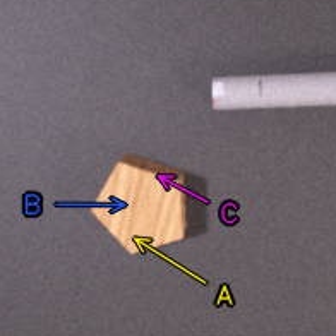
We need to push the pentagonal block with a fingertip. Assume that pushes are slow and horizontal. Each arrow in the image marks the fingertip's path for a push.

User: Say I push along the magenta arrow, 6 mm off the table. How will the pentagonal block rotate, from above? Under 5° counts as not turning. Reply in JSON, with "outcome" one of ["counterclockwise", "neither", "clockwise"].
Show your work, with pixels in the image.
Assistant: The push goes from (207, 202) to (158, 176).
In the image, it goes mostly left.
The center of mass is at (143, 204).
The push's line passes above the center of mass.
Pushing left, above the center of mass, turns it counterclockwise.
Answer: {"outcome": "counterclockwise"}
